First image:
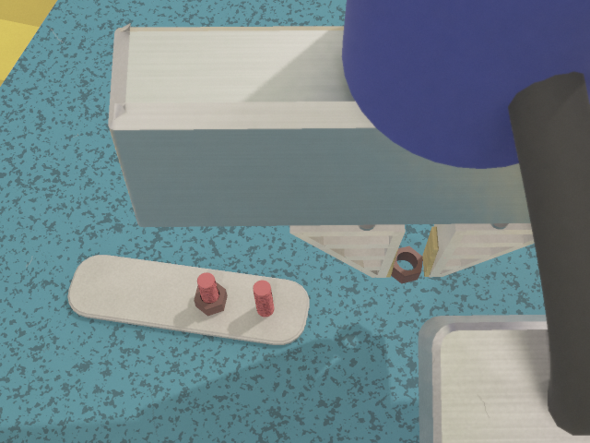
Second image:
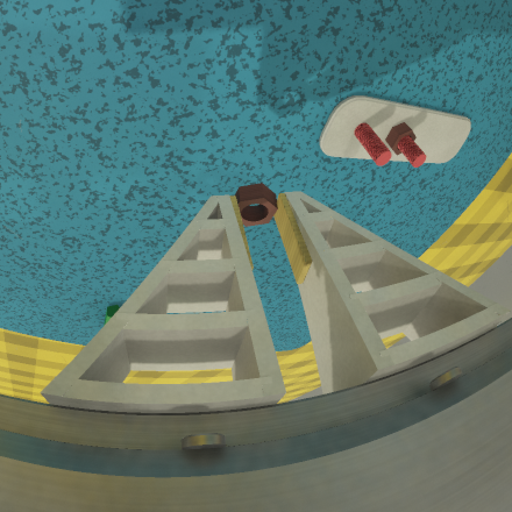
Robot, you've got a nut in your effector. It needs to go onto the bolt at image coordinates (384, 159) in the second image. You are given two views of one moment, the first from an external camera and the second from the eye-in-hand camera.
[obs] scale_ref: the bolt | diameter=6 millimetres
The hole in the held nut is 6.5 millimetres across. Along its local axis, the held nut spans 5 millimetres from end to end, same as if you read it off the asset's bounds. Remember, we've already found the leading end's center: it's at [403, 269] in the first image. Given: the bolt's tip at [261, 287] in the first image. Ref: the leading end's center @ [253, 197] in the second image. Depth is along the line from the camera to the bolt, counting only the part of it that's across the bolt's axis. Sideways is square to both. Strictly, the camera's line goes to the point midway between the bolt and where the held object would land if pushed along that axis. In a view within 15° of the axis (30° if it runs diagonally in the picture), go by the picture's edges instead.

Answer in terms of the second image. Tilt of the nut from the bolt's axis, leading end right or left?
right

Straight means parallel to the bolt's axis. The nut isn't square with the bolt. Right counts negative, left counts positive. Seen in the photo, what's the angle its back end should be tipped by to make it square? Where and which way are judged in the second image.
-9°

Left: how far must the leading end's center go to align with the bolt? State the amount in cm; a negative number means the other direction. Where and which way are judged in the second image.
-3.6

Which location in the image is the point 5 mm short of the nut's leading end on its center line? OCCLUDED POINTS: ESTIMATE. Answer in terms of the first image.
[407, 261]

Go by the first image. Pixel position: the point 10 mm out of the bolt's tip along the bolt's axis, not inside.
[259, 272]

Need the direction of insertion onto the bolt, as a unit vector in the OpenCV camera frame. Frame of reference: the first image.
[0.05, 0.53, 0.85]

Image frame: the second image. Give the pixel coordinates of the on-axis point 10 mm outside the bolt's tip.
[400, 181]

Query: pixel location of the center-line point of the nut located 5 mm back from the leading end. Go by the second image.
[254, 212]

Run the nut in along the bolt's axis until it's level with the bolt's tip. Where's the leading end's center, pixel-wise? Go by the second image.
[246, 176]

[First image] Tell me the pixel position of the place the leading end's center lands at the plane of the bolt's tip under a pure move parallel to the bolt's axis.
[402, 280]

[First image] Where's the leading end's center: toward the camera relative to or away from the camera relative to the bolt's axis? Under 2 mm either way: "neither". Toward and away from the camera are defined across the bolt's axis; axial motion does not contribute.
neither

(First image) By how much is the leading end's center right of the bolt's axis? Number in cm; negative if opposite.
+4.5

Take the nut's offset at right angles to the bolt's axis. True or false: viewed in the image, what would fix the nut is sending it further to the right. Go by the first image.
False
